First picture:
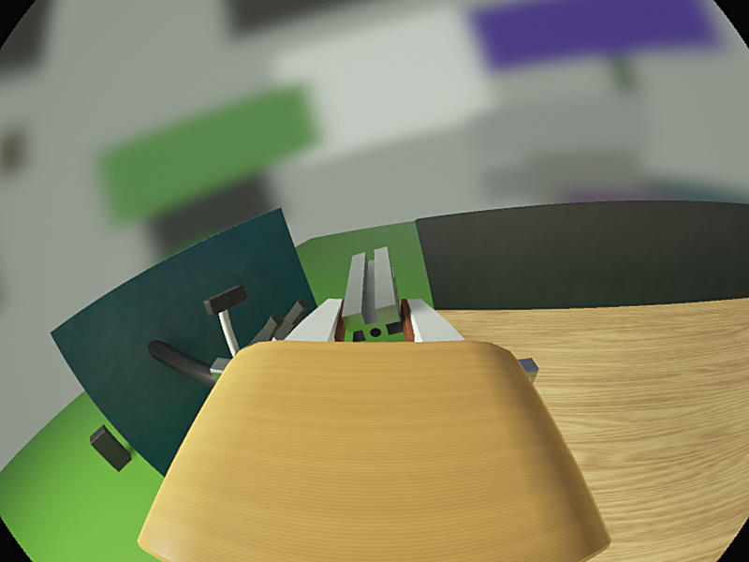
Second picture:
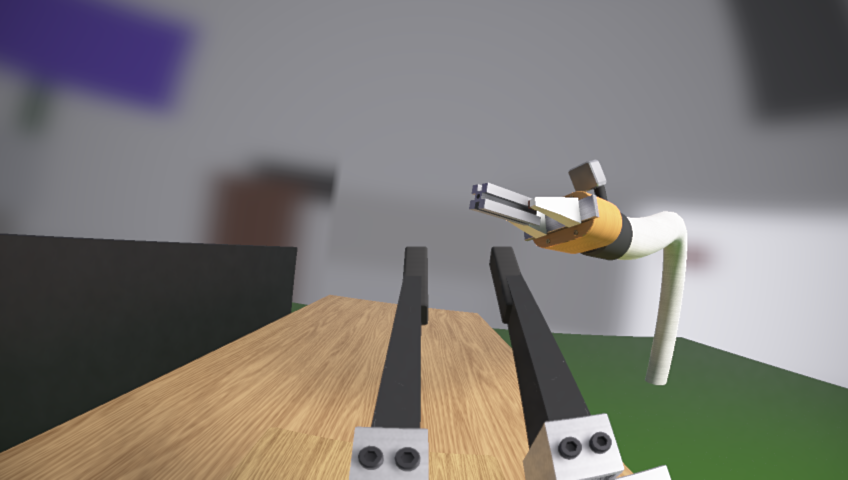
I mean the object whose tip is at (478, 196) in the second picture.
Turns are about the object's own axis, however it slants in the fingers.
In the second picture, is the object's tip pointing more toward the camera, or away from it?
toward
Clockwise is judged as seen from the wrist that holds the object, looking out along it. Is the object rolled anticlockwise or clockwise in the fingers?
anticlockwise
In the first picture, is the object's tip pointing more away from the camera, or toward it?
away
